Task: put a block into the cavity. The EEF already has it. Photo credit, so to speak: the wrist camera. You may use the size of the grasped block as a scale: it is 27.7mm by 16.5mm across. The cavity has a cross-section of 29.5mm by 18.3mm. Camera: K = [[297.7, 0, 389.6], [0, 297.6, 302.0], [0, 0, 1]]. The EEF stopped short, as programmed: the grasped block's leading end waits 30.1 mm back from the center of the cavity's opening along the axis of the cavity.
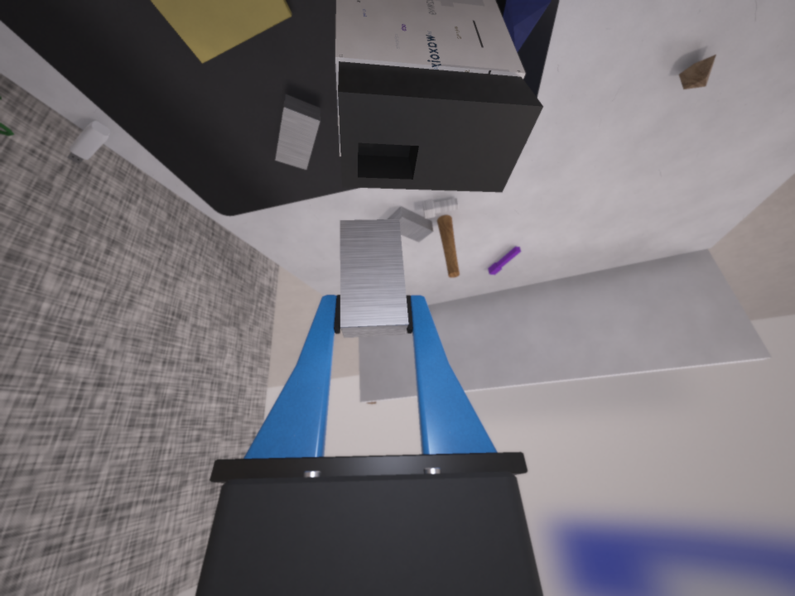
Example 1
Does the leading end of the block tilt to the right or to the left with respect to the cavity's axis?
right
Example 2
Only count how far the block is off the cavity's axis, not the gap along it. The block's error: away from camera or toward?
Away from the camera.
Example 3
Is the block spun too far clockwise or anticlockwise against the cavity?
anticlockwise
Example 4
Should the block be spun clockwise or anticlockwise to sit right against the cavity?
clockwise
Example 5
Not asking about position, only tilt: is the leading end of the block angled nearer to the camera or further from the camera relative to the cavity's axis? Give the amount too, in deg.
nearer, 12 deg
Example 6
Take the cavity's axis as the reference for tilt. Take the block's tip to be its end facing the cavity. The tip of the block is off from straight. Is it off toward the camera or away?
toward
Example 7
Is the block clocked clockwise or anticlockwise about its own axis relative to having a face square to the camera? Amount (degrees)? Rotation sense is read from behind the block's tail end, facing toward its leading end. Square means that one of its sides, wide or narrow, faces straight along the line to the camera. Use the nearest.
clockwise, 1 deg
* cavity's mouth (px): (387, 162)
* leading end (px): (370, 229)
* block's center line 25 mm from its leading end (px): (372, 275)
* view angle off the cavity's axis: 32 deg
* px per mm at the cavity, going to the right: 2.0
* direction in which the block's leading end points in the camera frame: [-0.06, -0.93, 0.36]
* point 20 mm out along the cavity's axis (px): (390, 187)
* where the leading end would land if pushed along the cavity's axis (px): (367, 190)
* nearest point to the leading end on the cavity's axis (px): (392, 201)
